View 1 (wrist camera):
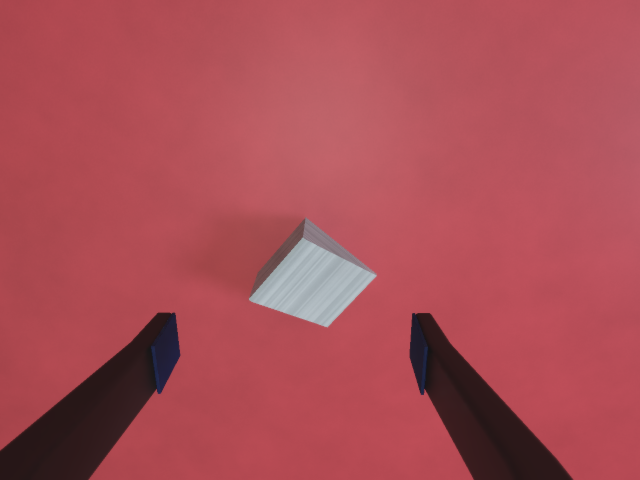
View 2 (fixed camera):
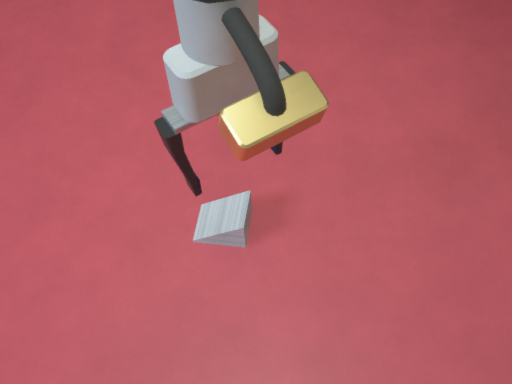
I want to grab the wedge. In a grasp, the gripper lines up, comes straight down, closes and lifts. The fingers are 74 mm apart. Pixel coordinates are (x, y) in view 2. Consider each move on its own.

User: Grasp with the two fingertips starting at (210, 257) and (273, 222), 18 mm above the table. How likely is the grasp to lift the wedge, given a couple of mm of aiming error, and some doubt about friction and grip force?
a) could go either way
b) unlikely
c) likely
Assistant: b

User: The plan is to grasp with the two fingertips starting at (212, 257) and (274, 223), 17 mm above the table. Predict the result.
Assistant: It slips out as the fingers close.

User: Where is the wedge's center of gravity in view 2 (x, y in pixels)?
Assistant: (229, 220)
